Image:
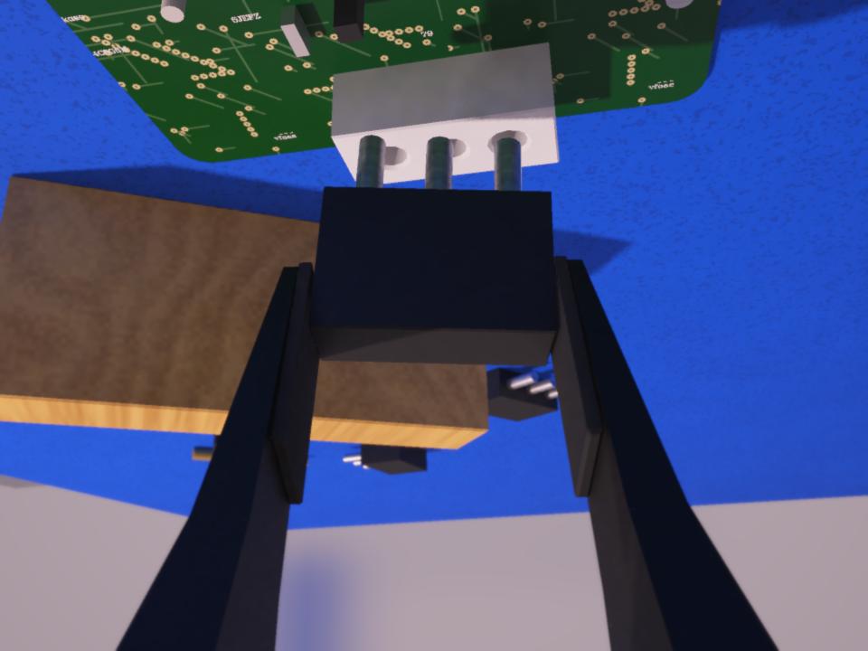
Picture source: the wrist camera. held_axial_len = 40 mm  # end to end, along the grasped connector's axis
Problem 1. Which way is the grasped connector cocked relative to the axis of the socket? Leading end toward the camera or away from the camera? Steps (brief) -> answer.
Leading end at (439, 144)
30 mm back along its center line: (434, 293)
If it were straight, that would be at (443, 299)
The difference has a component of 5.9 px toward the camera
At about 2.46 px/mm, that's 5.9 / 2.46 = 2.4 mm
Its back end leans asin(2.4 / 30) = 5° that way, so its leading end points away from the camera
Final answer: Away

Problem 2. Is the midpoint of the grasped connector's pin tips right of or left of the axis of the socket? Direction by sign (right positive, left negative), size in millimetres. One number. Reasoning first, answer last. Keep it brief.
Leading end at (439, 144), socket at (448, 151)
Gap along the axis ≈ 7.6 mm
Pushed straight in, it lands at (439, 109)
Its miss has a component of 8.6 px left
Scale that way ≈ 5.28 px/mm
Offset = 8.6 / 5.28 = 1.6 mm
Final answer: -1.6

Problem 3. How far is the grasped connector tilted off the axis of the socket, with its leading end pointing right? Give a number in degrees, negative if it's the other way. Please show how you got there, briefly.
Leading end at (439, 144)
30 mm back along its center line: (434, 293)
If it were straight, that would be at (443, 299)
The difference has a component of 9.0 px left
At about 6.15 px/mm, that's 9.0 / 6.15 = 1.5 mm
Its back end leans asin(1.5 / 30) = 3° that way, so its leading end points right
Final answer: 3

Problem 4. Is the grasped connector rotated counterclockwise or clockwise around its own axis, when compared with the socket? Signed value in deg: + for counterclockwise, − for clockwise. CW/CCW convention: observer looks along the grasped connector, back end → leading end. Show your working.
Across its leading end, its midline runs from (360, 143) to (519, 146)
Matched to the socket, that would run from (363, 152) to (519, 136)
So it's rolled about 11° clockwise
Final answer: -11

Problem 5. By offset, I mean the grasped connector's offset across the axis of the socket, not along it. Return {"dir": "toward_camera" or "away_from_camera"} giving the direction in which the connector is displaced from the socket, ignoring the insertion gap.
{"dir": "toward_camera"}

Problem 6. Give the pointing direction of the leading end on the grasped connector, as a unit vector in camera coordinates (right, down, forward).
[0.03, -0.90, 0.44]
